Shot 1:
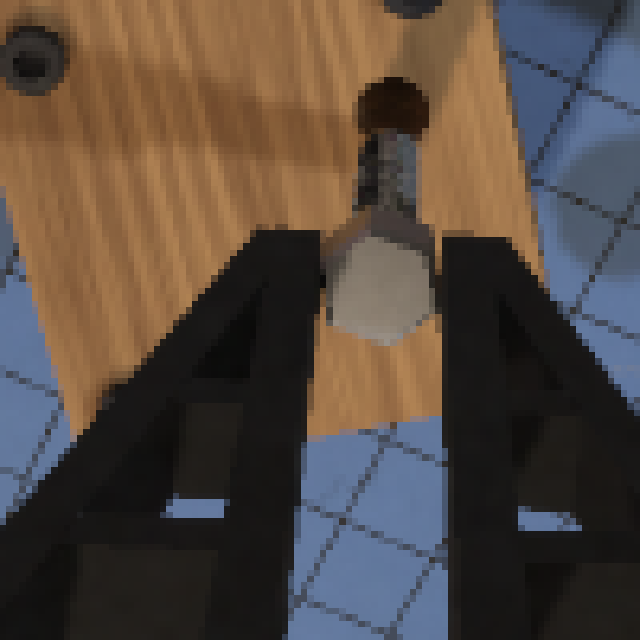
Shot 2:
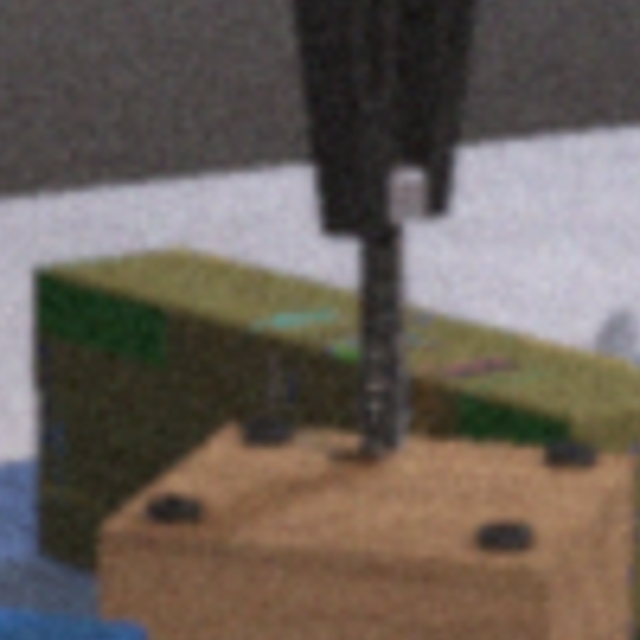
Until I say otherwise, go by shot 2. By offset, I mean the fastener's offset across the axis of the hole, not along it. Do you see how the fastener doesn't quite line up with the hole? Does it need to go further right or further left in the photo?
It needs to go further left.

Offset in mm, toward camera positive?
1.7 mm

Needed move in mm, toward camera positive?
-1.7 mm
